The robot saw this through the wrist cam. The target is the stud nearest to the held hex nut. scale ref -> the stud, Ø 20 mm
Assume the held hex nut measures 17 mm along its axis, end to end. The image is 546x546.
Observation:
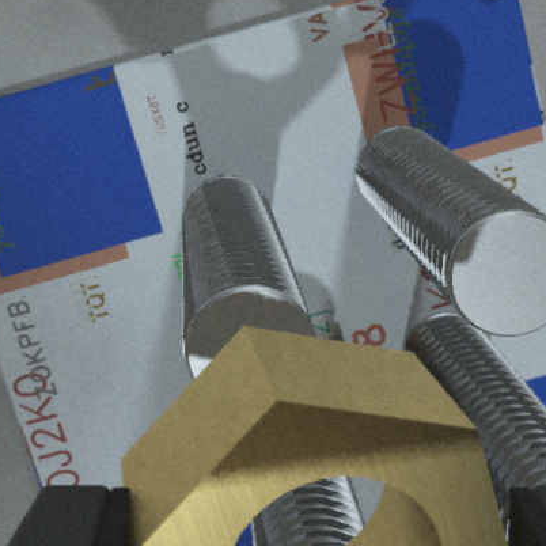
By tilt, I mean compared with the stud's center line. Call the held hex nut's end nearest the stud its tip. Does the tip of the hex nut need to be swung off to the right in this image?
Yes.
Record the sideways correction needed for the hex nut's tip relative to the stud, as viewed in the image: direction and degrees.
Right, 5.7°
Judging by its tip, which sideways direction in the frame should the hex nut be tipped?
Right
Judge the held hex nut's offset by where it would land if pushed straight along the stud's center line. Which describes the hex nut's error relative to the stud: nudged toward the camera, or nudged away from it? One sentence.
It's nudged toward the camera.
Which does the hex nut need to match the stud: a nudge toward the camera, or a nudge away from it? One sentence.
It needs a nudge away from the camera.
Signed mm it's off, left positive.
-1.9 mm
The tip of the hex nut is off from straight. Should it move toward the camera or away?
away
